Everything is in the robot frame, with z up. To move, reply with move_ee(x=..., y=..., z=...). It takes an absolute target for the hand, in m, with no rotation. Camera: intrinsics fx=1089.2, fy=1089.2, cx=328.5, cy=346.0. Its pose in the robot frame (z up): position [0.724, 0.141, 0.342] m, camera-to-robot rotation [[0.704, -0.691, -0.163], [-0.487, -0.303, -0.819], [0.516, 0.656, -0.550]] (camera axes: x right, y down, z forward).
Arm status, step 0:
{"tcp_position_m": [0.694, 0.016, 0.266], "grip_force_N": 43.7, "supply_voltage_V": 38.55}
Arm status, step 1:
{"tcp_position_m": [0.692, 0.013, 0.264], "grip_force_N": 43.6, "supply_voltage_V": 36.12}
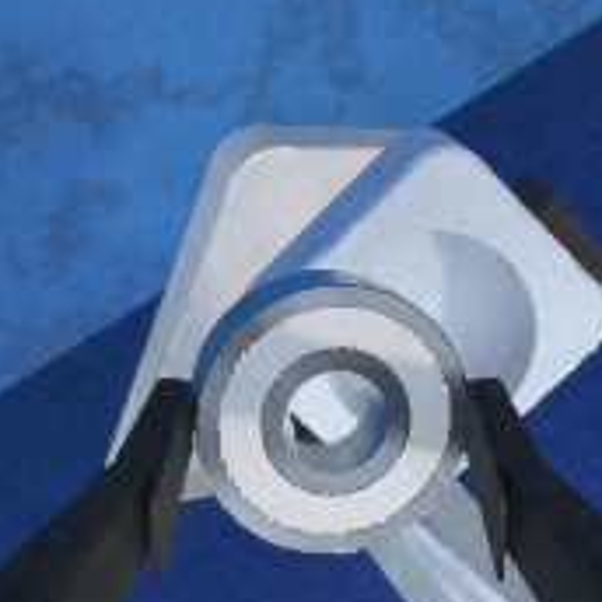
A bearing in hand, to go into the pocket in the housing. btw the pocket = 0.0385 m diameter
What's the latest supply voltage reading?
36.12 V

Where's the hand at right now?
[0.692, 0.013, 0.264]
